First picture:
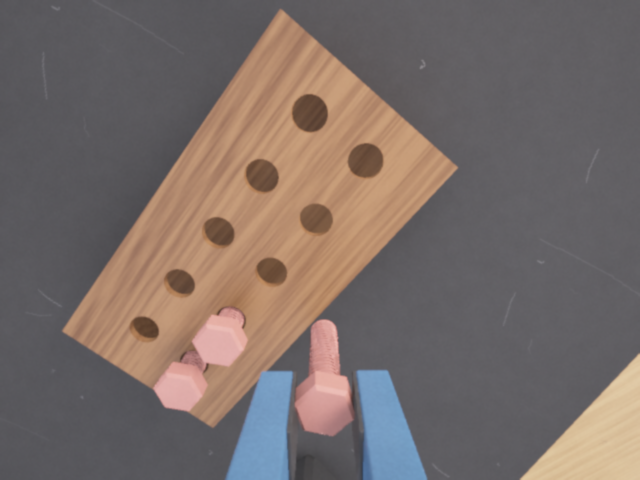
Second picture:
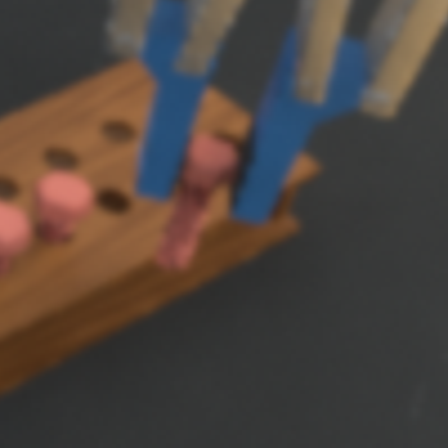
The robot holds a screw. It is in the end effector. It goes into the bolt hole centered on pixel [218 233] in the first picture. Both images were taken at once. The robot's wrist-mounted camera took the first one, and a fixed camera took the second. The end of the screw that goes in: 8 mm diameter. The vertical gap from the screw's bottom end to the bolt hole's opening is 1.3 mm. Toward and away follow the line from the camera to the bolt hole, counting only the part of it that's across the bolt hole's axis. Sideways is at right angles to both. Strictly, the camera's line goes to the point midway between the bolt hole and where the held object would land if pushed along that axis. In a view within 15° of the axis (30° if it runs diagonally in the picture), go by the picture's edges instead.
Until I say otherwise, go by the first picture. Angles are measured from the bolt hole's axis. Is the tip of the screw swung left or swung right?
It's swung left.
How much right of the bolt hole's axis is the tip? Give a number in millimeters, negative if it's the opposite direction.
38.9
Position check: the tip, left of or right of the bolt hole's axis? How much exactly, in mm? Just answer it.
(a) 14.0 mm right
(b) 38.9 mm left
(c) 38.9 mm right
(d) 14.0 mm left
c
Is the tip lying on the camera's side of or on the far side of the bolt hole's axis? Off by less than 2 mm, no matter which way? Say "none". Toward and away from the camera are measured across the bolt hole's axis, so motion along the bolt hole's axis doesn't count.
Far side
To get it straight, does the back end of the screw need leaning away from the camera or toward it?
Away from the camera
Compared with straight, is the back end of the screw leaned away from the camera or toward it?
Toward the camera
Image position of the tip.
[323, 330]
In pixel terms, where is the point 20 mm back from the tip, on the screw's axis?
[324, 371]
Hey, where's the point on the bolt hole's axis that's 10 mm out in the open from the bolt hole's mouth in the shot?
[207, 244]
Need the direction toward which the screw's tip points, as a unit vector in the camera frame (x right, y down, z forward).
[0.00, -0.30, 0.95]
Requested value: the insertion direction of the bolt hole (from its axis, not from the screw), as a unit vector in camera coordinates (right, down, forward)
[0.05, -0.33, 0.94]
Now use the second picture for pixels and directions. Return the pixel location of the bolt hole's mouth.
[61, 159]
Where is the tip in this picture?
[171, 259]
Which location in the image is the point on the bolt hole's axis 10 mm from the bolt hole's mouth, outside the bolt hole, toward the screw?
[68, 130]
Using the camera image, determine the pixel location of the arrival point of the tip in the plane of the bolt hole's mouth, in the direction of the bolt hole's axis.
[170, 263]
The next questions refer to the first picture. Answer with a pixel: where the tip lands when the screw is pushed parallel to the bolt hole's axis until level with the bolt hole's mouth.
[323, 328]
